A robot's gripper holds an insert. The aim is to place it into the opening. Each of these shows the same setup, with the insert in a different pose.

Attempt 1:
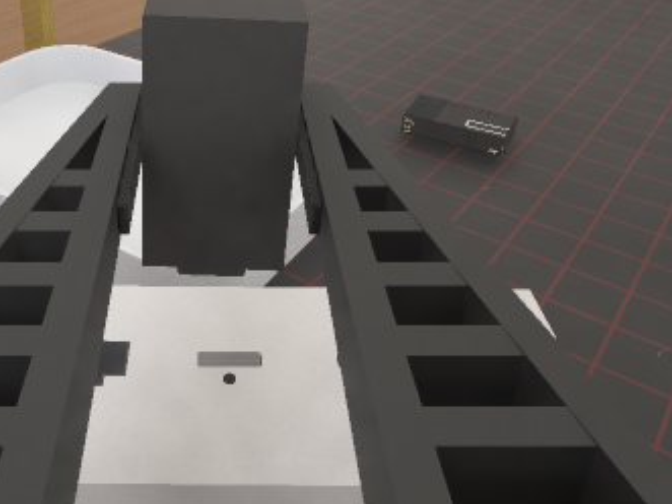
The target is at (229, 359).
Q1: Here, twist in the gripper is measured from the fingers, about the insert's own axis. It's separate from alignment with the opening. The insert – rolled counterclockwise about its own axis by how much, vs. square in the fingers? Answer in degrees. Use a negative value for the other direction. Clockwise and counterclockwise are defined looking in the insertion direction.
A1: 0.0
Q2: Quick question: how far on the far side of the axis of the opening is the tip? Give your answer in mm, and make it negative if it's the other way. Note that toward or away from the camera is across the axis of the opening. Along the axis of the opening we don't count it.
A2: -0.8
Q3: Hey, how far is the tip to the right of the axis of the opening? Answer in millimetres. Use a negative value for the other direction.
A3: -3.1
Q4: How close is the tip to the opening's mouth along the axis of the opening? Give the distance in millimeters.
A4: 18.6 mm

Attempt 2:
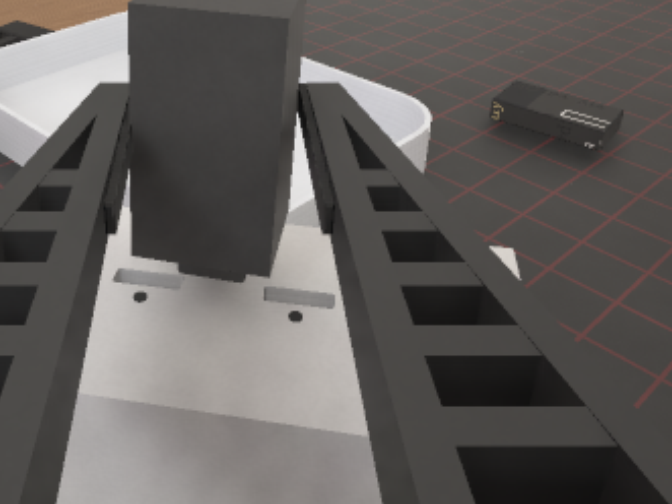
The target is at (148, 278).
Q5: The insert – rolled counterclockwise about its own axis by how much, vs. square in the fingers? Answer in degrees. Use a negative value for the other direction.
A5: -12.5
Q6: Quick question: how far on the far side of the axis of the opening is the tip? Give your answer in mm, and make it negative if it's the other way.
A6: -1.5
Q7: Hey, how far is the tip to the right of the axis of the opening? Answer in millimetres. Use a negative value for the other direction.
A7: 9.7
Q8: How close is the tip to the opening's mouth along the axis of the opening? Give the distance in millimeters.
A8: 1.9 mm

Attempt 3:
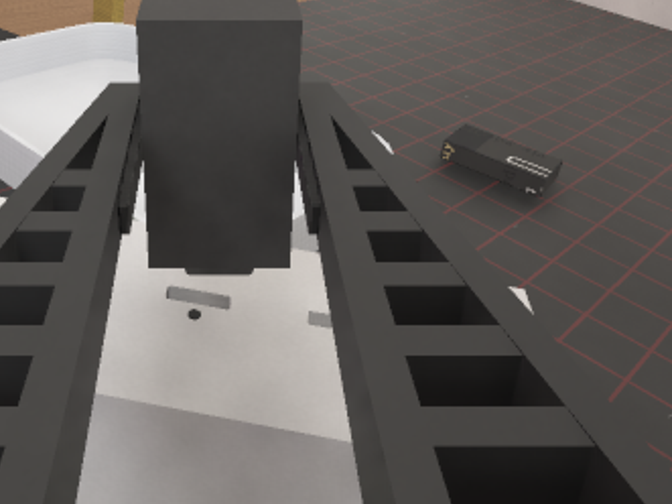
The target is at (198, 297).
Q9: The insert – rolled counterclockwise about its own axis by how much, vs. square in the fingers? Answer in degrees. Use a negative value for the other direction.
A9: 0.0
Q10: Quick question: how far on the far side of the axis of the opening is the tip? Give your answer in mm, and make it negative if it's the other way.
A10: -3.1
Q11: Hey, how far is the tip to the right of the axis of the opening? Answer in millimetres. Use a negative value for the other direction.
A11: 2.5
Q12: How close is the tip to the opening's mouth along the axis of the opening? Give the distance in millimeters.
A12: 8.4 mm
